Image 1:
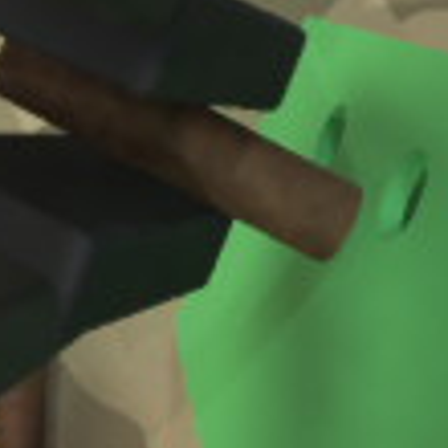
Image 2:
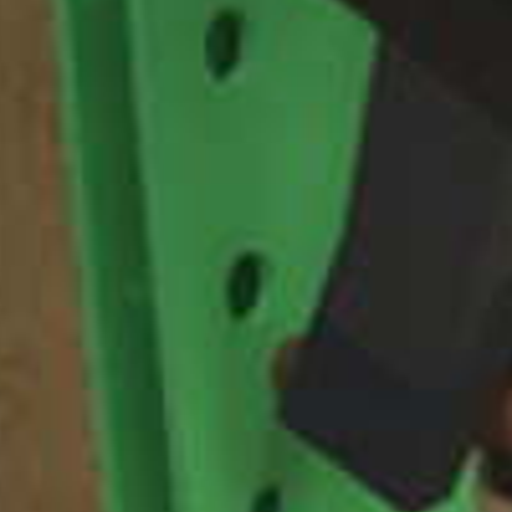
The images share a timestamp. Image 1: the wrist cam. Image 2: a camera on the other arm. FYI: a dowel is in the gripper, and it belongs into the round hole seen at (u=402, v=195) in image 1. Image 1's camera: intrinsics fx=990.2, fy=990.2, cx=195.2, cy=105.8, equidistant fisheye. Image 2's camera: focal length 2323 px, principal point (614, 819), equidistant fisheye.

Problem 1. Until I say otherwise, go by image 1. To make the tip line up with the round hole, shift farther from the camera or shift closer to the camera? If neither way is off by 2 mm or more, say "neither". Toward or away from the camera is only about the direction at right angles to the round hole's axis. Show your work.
Image 1: tip at (338, 224), round hole at (402, 195)
Image 2: tip at (296, 368), round hole at (250, 288)
Let g be the gap along the axis, d the offset away from image 1's camera, and s the offset downward in image 1
s ≈ 5.8 mm
In image 1 it looks 5.9 mm out along the axis: 0.93 g + 0.36 d - 0.01 s = 5.9
In image 2 it looks 11.0 mm across the axis (down is positive): 0.91 d - 0.41 s = 11.0
Solving: g = 0.7 mm, d = 14.7 mm
=> Closer
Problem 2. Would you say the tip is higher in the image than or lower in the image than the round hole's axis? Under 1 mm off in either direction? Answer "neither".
Lower
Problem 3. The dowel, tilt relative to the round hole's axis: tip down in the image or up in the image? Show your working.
Tip at (338, 224)
30 mm back along its center line: (120, 110)
If it were straight, that would be at (109, 133)
The difference has a component of 25.8 px up in the image
At about 8.56 px/mm, that's 25.8 / 8.56 = 3.0 mm
Its rear end leans asin(3.0 / 30) = 6° that way, so its tip points down in the image
=> Down
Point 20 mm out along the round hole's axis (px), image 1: (234, 127)
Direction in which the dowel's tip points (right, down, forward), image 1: [0.87, 0.46, 0.15]
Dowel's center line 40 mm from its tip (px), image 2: (500, 408)
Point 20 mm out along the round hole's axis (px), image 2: (359, 299)
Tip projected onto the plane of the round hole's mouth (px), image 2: (293, 368)
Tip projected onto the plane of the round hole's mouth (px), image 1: (343, 225)
